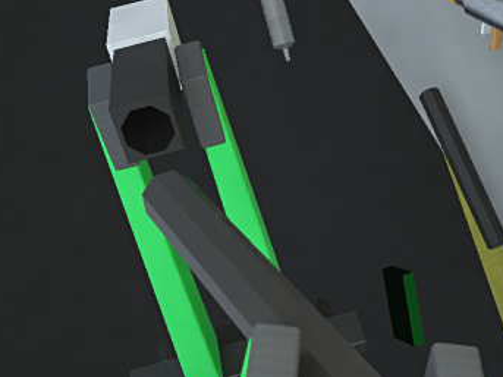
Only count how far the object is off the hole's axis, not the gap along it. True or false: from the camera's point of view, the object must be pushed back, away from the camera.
False
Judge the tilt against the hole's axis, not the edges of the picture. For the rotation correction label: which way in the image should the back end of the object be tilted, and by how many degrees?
Left, 19°
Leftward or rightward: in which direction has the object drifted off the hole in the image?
Rightward
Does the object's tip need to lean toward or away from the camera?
It needs to lean toward the camera.
